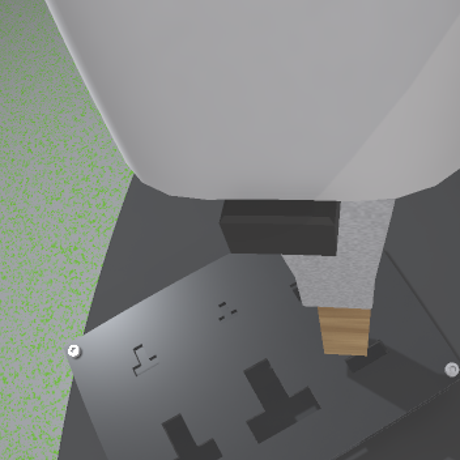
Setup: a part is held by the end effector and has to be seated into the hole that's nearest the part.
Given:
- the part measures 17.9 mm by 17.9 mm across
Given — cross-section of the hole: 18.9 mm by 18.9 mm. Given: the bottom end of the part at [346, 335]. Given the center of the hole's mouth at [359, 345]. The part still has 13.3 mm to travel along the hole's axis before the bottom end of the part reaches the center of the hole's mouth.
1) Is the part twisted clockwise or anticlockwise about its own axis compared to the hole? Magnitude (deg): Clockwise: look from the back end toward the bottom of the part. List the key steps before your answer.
Across its bottom, its midline runs from [326, 334] to [367, 336]
Matched to the hole, that would run from [328, 345] to [364, 325]
So it's rolled about 35° clockwise
Answer: 35° clockwise
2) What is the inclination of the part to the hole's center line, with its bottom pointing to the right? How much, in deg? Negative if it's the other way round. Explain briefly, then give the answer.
Bottom at [346, 335]
20 mm back along its center line: [346, 315]
If it were straight, that would be at [349, 319]
The difference has a component of 4.2 px to the left
At about 2.57 px/mm, that's 4.2 / 2.57 = 1.6 mm
Its back end leans asin(1.6 / 20) = 5° that way, so its bottom points to the right
Answer: 5
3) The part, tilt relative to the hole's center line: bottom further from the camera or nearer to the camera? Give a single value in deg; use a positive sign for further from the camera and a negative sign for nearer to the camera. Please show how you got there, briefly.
If it were straight, the part would be seen about 18° from end-on
It's seen about 23° from end-on
Its back end leans 23 - 18 = 5° further from the camera, so its bottom points nearer to the camera
Answer: -5
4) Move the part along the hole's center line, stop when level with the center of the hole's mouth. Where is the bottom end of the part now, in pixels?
[345, 344]
